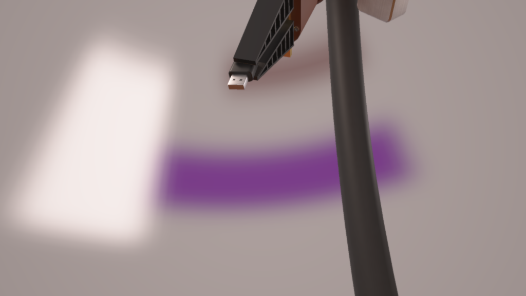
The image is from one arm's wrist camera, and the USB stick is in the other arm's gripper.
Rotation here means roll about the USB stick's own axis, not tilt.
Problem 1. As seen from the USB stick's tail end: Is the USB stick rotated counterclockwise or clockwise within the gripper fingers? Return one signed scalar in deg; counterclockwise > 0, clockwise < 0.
-4

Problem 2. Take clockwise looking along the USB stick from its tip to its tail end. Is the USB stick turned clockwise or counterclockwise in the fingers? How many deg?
counterclockwise, 4°
